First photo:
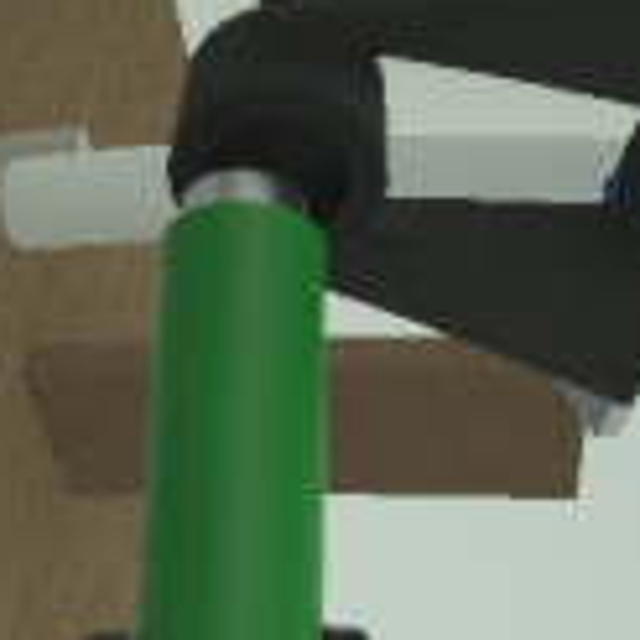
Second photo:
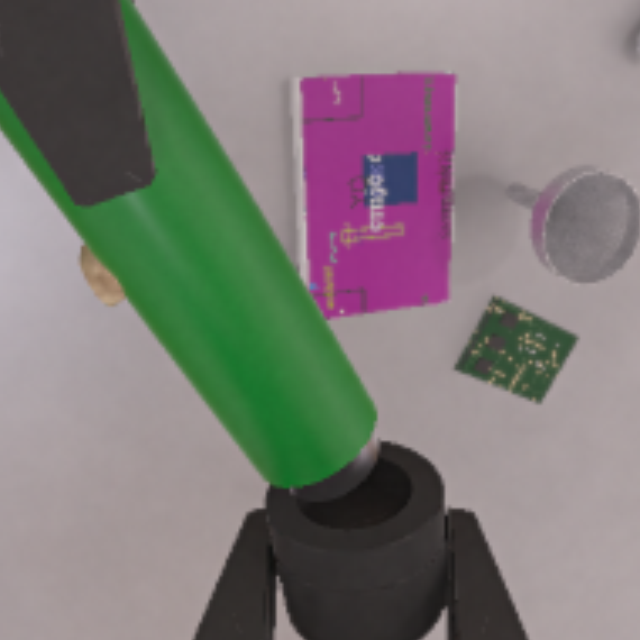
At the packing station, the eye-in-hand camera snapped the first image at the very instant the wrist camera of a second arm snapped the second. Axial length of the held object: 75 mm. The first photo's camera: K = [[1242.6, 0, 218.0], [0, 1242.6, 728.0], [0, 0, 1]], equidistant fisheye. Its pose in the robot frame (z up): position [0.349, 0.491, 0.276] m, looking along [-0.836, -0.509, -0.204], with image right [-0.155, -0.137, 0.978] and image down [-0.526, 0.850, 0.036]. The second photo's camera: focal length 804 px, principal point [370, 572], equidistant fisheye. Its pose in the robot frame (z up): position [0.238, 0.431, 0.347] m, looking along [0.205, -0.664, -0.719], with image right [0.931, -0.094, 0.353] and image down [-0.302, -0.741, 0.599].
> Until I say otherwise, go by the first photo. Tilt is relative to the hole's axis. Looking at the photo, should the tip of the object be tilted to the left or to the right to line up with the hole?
To the right.
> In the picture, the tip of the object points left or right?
left
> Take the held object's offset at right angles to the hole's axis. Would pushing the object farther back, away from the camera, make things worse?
Yes
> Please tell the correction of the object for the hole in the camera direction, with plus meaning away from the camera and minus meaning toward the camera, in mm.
-2.3 mm
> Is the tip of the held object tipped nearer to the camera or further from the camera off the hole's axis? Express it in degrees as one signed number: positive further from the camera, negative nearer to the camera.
-20
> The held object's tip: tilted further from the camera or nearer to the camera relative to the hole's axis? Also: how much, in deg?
20° nearer
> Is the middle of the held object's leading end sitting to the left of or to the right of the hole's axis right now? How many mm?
3.7 mm left
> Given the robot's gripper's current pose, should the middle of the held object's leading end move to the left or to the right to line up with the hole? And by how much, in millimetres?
3.7 mm right
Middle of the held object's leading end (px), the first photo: [244, 204]
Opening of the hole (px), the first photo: [277, 180]
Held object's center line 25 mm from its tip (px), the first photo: [238, 381]
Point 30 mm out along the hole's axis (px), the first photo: [264, 333]
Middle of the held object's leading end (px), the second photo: [333, 464]
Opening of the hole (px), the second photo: [353, 490]
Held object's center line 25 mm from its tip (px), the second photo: [253, 342]
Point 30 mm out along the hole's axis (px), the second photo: [333, 311]
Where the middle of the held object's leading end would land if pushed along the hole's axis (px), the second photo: [335, 478]
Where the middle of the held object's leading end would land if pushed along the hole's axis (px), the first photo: [246, 192]
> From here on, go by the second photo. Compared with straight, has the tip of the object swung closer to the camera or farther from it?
farther
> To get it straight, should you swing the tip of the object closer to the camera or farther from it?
closer
